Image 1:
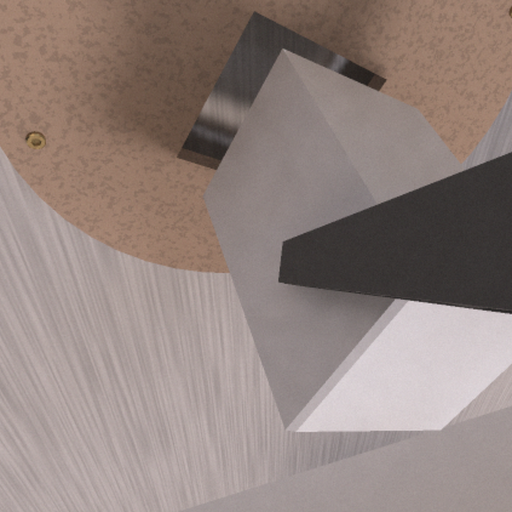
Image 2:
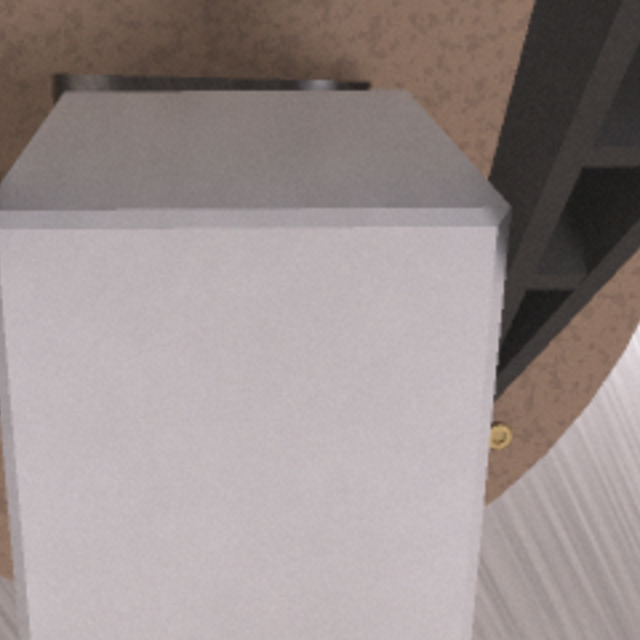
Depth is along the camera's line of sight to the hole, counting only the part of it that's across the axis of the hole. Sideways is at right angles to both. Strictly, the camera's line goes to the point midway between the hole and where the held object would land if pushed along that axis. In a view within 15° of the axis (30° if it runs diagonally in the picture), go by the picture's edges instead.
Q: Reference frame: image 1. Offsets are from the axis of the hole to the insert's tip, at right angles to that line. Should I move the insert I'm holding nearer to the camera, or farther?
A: I should move it nearer.
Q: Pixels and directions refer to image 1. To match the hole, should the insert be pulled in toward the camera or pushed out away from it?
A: Pulled in
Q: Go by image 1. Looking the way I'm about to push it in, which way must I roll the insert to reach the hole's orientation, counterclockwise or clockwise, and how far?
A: Clockwise, 2°.
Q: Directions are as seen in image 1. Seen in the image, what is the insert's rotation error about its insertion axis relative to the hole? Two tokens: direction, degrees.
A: anticlockwise 2
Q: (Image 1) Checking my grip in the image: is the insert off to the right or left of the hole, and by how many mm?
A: Right, 2.2 mm
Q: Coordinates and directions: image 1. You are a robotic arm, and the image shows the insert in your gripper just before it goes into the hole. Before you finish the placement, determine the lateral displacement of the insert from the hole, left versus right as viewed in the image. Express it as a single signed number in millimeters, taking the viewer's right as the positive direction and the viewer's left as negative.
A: +2.2 mm
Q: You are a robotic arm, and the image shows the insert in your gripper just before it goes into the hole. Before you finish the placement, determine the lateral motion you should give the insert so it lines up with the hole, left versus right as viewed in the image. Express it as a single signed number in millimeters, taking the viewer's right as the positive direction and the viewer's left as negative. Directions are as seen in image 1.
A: -2.2 mm
